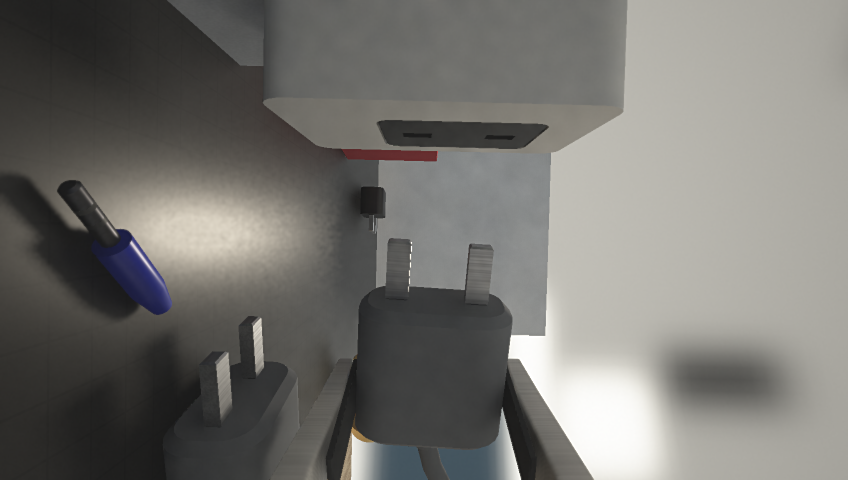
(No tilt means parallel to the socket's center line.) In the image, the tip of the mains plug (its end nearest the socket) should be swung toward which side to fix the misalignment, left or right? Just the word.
left

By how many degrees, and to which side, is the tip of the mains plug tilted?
3° to the right

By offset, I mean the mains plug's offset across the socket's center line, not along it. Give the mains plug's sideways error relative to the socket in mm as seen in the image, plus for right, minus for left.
-4.0 mm

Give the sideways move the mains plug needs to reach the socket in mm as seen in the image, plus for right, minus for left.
+4.0 mm

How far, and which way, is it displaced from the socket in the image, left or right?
4.0 mm left

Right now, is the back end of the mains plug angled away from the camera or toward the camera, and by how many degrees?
Away from the camera, 13 degrees
